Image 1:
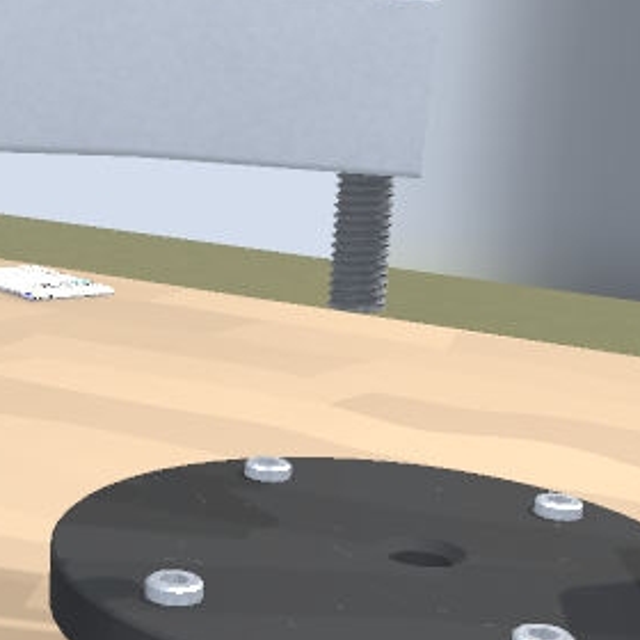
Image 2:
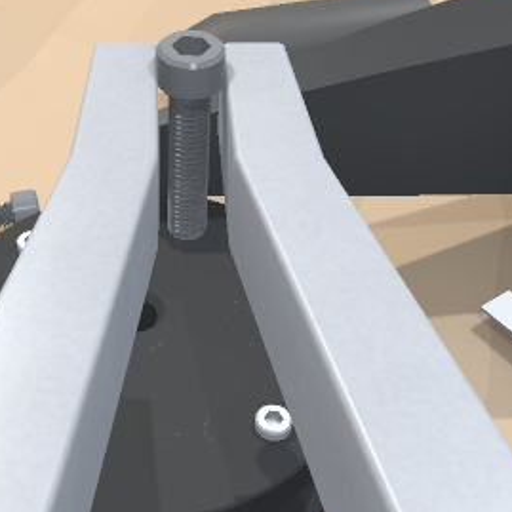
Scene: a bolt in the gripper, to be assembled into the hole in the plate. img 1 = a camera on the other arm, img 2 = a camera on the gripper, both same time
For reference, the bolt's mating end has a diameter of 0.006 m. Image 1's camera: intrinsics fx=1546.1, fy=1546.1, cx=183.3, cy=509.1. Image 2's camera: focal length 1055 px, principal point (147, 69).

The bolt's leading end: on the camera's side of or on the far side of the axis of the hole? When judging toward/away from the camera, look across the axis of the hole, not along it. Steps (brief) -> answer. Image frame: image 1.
Image 1: bottom at (355, 307), hole at (421, 551)
Image 2: bottom at (186, 227), hole at (136, 310)
Let g be the gap along the axis, d the offset away from image 1's camera, and s the offset to the right in image 1
s ≈ -9.3 mm
In image 1 it looks 23.3 mm out along the axis: 0.95 g + 0.32 d + 0.01 s = 23.3
In image 2 it looks 7.7 mm across the axis (right is positive): -1.0 d + 0.01 s = 7.7
Solving: g = 27.2 mm, d = -7.8 mm
=> camera's side
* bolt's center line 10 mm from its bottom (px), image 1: (364, 205)
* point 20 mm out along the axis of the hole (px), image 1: (441, 371)
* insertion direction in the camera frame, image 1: [-0.06, 0.95, 0.31]
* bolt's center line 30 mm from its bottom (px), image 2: (190, 61)
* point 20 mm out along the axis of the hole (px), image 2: (135, 222)
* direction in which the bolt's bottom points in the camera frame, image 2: [0.00, 0.83, 0.56]
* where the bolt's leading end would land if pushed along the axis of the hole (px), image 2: (183, 352)
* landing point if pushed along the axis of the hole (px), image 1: (331, 566)
